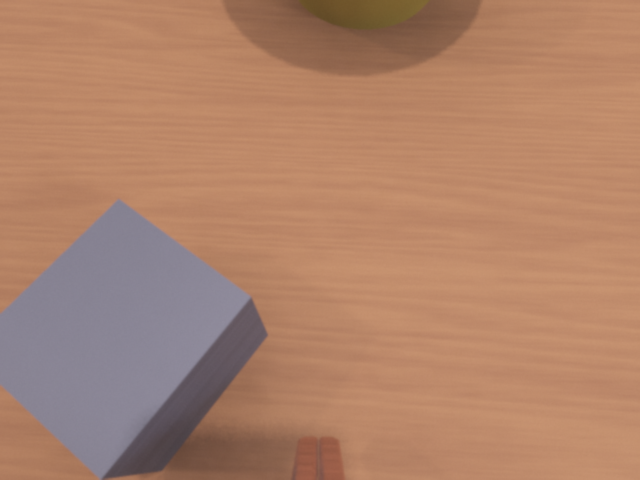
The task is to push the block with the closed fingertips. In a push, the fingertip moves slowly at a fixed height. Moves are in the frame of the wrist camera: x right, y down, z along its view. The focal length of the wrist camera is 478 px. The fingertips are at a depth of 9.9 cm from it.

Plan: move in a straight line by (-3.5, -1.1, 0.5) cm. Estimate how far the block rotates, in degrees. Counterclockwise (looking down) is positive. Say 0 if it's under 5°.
-15

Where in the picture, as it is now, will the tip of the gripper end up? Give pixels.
(159, 385)

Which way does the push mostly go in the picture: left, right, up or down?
left

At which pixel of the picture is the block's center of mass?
(141, 341)
